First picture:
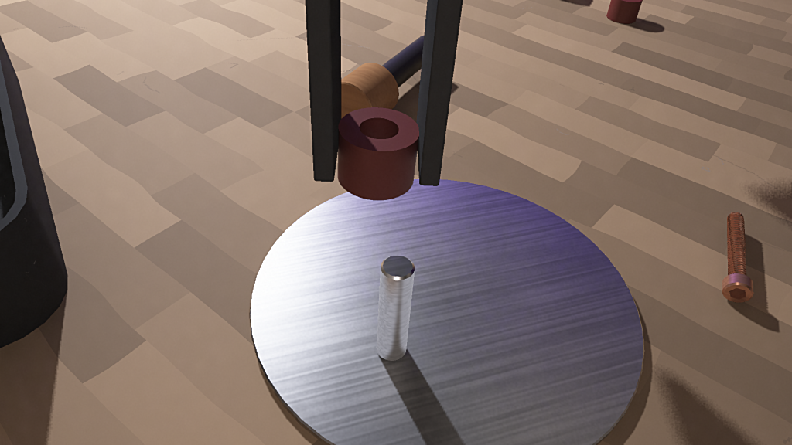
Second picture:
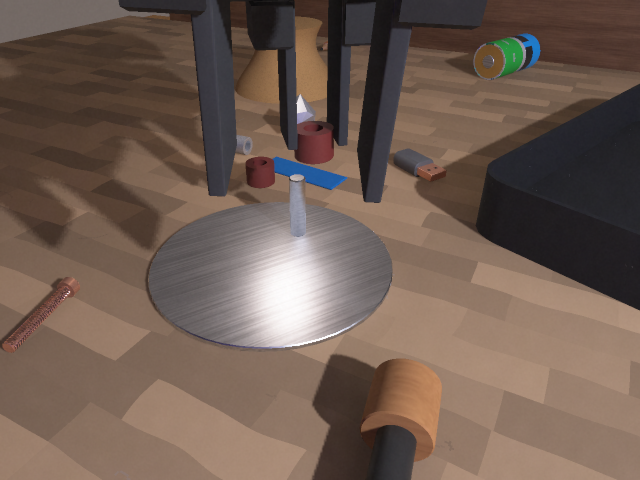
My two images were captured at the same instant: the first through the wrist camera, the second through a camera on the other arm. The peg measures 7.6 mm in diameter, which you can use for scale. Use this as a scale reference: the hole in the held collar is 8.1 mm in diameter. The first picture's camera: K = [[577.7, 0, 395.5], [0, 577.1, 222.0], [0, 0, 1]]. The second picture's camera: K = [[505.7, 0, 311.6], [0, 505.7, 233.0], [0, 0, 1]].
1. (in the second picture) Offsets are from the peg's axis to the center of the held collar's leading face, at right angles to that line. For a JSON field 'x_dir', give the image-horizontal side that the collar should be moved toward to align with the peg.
left
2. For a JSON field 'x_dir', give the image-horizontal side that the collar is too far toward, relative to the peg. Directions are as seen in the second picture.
right
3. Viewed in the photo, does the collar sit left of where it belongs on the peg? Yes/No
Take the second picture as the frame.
No
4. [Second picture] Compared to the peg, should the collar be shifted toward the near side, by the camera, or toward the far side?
Toward the far side, 10.6 mm.
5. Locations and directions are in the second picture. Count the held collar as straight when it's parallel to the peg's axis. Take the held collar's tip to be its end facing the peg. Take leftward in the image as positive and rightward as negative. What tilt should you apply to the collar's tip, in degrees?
2°
